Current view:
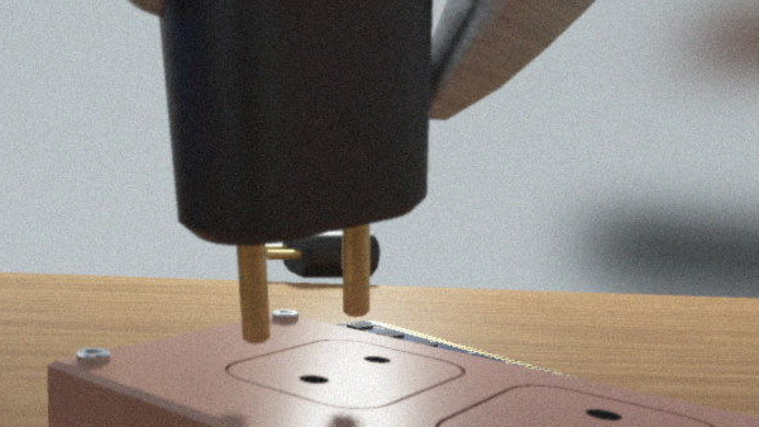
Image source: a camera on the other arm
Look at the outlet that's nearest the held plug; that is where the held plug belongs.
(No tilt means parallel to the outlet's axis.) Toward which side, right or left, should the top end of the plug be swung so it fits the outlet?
right
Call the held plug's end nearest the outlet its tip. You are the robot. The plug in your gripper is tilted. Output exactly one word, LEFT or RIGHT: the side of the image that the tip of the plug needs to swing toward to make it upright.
LEFT
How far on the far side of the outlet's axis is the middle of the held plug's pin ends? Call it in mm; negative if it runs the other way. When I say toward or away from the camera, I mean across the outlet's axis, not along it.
-7.8
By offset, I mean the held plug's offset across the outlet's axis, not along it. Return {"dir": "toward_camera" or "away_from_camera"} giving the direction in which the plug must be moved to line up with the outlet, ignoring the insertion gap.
{"dir": "away_from_camera"}
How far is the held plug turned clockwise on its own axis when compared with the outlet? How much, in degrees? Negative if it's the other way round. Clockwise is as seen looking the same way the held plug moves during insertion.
+19.9
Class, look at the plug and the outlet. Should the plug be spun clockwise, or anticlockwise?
anticlockwise
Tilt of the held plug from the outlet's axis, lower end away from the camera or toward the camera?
Away
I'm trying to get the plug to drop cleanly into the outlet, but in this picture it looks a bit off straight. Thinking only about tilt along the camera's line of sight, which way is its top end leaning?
Toward the camera
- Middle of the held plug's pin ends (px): (307,326)
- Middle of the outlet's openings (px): (347,369)
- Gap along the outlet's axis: 8.7 mm
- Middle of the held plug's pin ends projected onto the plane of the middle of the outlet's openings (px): (304,378)
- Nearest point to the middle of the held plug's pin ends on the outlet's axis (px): (351,319)
